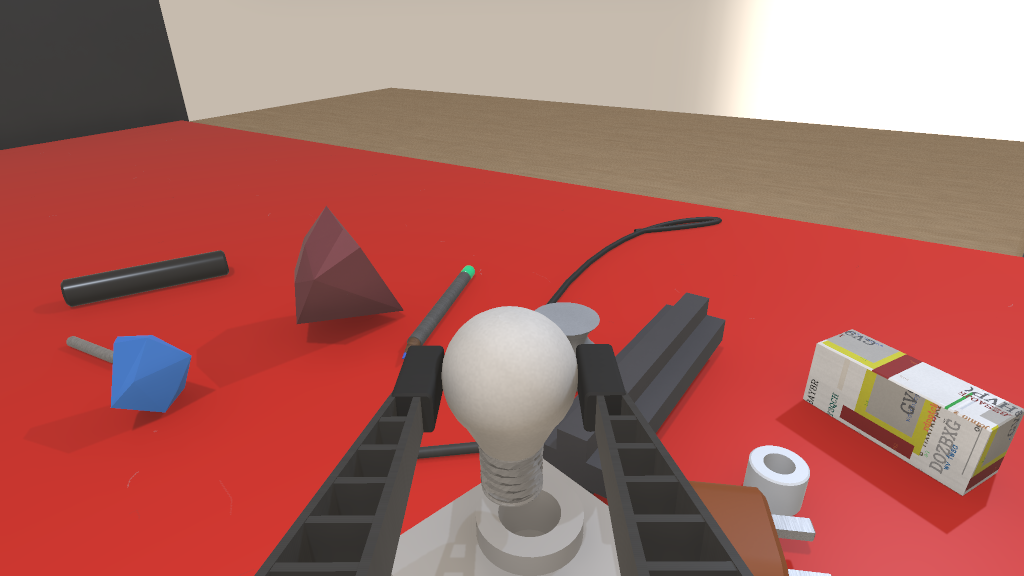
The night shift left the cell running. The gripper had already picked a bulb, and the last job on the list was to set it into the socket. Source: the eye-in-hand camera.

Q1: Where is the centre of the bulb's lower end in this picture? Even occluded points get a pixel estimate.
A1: (511,483)
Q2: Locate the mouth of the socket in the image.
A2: (529,511)
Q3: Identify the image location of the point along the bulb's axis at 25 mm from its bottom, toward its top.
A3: (510,412)
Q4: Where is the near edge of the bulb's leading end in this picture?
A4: (511,506)
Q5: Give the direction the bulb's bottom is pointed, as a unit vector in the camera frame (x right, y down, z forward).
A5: [0.01, 0.87, 0.49]
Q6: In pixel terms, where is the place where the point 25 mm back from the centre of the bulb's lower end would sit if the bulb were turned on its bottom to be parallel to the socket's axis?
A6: (510,408)
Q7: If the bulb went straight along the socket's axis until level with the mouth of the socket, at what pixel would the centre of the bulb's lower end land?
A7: (512,512)
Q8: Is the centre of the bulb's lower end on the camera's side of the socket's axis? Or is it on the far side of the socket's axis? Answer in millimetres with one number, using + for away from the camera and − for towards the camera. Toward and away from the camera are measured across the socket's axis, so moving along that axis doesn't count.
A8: -0.4
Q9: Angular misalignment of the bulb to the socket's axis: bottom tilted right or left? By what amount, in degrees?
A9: 0°
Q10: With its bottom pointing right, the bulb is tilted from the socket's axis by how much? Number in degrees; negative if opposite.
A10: 0
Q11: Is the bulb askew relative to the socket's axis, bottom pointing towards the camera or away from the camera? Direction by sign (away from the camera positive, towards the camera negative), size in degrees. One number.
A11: 3
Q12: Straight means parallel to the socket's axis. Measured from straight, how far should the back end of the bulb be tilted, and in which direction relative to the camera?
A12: 3°, away from the camera
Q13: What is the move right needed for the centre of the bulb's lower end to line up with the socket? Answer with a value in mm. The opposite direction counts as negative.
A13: 4.8
